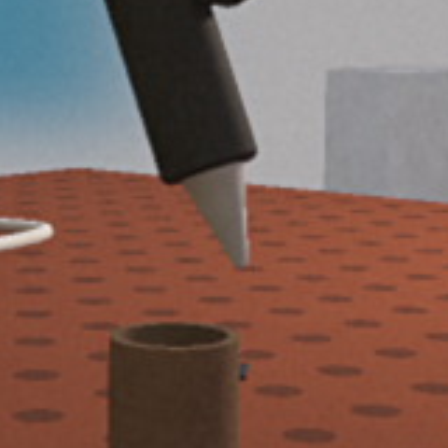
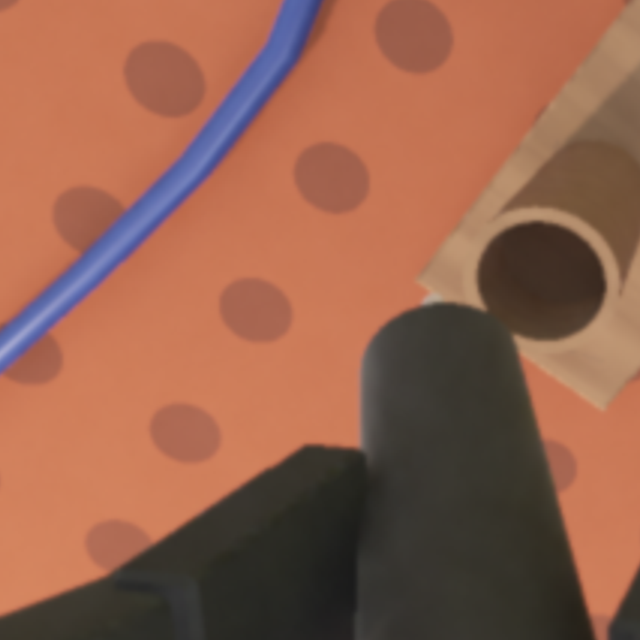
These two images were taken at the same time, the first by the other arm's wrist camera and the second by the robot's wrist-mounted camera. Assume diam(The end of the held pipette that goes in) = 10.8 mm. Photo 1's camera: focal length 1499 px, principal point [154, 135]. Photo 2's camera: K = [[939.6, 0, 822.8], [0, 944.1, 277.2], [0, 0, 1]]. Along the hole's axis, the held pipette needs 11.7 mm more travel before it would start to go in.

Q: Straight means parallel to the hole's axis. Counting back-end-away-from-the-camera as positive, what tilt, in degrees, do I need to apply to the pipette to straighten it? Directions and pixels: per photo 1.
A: -9.2 degrees

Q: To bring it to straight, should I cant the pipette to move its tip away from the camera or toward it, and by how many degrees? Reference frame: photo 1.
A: Tip away from the camera, 9.2°
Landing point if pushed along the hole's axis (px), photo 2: [460, 271]
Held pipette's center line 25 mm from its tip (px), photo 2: [447, 408]
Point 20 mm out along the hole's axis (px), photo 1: [175, 212]
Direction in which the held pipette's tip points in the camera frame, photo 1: [0.30, 0.95, -0.09]
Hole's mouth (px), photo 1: [174, 334]
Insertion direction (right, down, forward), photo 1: [-0.01, 1.00, 0.08]
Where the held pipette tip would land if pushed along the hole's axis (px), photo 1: [240, 338]

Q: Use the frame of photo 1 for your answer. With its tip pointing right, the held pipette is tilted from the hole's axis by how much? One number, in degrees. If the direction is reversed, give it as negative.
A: 18.4

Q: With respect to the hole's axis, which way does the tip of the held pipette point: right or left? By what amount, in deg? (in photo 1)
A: Right, 18.4 degrees
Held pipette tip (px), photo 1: [241, 266]
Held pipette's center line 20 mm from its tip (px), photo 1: [203, 148]
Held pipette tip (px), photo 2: [433, 300]
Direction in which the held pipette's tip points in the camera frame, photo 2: [-0.40, -0.42, 0.81]
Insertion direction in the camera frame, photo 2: [-0.08, -0.32, 0.94]
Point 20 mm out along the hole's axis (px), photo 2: [508, 337]
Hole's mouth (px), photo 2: [541, 282]

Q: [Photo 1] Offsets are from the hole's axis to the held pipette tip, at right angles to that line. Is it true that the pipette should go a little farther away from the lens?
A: Yes

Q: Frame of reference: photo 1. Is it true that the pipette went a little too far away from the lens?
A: No

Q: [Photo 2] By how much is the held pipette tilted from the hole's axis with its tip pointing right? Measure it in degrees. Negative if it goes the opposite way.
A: -18.7

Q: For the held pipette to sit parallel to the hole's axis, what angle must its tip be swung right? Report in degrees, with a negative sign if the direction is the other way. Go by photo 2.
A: 18.7
